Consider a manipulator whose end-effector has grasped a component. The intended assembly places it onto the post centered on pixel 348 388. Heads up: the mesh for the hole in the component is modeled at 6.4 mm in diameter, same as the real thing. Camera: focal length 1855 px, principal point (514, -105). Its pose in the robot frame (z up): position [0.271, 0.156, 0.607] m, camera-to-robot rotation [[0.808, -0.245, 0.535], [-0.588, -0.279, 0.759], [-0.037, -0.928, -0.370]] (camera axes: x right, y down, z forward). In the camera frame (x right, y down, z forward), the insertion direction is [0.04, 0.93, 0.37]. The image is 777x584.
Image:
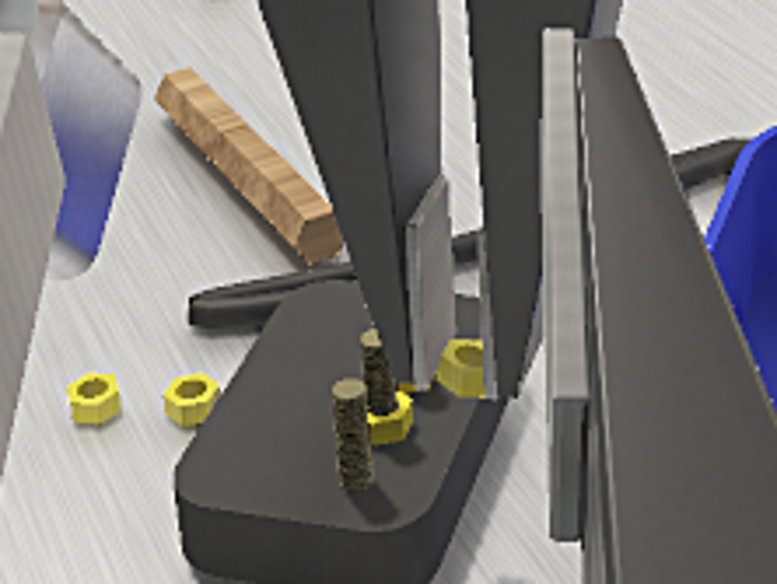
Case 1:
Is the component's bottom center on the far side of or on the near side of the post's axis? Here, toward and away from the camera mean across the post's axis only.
Near side
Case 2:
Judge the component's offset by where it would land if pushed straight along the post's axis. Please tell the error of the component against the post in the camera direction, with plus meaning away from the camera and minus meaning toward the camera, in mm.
-3.1 mm
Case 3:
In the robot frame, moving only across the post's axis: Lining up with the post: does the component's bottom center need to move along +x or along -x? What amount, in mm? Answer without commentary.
-x, 15.7 mm
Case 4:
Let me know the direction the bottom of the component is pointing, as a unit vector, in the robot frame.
[-0.24, 0.11, -0.96]
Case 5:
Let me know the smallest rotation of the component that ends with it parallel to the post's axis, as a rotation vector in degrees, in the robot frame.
[-6, -14, 0]
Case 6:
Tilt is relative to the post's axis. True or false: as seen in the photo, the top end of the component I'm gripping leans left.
False
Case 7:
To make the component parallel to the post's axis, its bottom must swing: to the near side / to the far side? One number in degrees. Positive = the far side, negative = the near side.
+1.7
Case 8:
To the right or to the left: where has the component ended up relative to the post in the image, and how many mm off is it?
To the right, 20.1 mm
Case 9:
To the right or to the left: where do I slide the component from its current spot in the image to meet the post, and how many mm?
To the left, 20.1 mm
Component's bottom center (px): (466, 381)
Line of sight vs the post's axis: 53.8°
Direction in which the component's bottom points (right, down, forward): [-0.23, 0.92, 0.31]
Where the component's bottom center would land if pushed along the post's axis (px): (466, 389)
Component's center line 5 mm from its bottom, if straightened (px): (464, 357)
